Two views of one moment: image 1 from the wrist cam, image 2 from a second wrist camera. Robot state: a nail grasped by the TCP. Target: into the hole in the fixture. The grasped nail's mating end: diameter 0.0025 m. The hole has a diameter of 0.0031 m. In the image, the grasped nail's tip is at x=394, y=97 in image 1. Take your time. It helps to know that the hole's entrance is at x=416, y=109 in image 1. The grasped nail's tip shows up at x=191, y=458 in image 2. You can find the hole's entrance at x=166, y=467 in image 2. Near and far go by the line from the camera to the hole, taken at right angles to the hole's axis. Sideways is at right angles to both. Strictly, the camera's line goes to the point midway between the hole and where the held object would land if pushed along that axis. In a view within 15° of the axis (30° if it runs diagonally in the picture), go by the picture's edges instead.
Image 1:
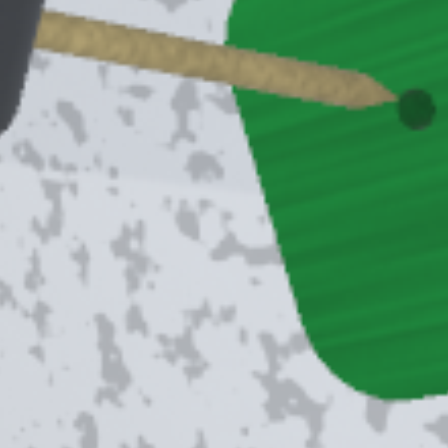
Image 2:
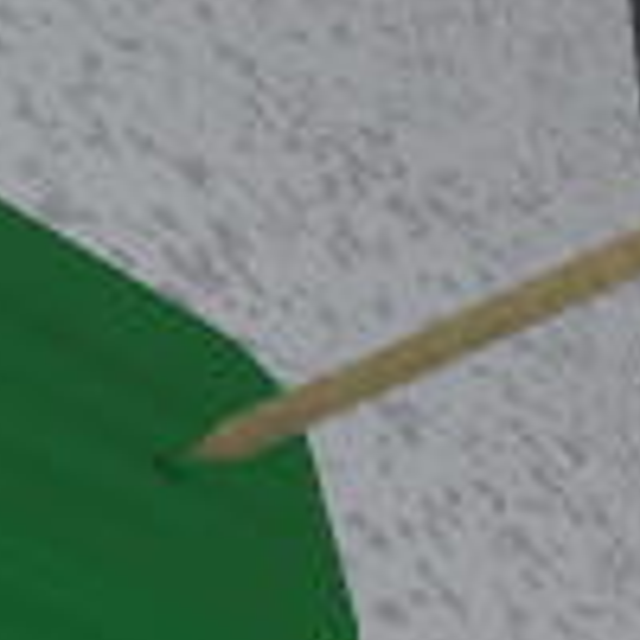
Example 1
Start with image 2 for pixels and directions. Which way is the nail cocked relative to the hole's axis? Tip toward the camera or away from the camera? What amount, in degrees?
Away, 14°
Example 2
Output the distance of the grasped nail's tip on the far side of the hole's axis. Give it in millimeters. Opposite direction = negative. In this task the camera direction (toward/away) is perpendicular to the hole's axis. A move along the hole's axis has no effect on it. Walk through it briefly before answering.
Image 2: tip at x=191, y=458, hole at x=166, y=467
Image 1: tip at x=394, y=97, hole at x=416, y=109
Let g be the gap along the axis, d the offset away from image 2's camera, and s the offset downward in image 2
s ≈ 0.7 mm
In image 2 it looks 1.5 mm out along the axis: 0.89 g + 0.45 d = 1.5
In image 1 it looks -1.3 mm across the axis (down is positive): 0.82 d - 0.57 s = -1.3
Solving: g = 2.2 mm, d = -1.1 mm
So: -1.1
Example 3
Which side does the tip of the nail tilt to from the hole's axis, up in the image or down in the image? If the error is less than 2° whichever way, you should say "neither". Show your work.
Tip at x=191, y=458
30 mm back along its center line: x=564, y=287
If it were straight, that would be at x=511, y=139
The difference has a component of 138.5 px down in the image
At about 17.41 px/mm, that's 138.5 / 17.41 = 8.0 mm
Its tail end leans asin(8.0 / 30) = 15° that way, so its tip points up in the image
So: Up
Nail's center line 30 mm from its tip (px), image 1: x=76, y=36
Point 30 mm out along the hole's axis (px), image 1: x=166, y=198
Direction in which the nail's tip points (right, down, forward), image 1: [0.84, 0.03, 0.55]
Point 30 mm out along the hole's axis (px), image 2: x=480, y=153
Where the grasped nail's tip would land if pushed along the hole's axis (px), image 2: x=169, y=480
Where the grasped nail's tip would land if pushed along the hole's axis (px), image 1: x=410, y=92
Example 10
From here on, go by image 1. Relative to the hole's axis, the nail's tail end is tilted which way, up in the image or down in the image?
Up
